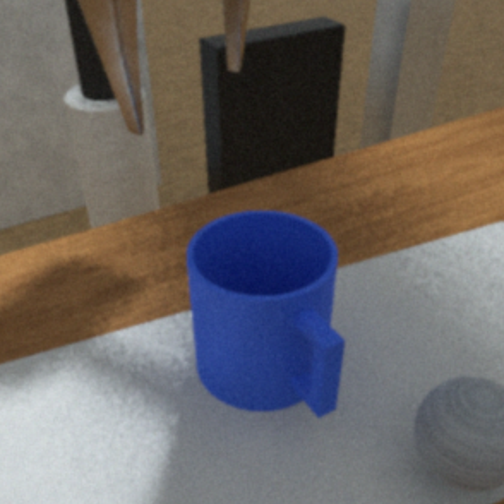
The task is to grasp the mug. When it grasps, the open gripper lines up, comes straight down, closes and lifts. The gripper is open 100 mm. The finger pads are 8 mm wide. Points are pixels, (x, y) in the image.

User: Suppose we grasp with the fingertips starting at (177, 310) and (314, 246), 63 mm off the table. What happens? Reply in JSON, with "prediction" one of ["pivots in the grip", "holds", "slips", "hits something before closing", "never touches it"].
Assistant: {"prediction": "holds"}
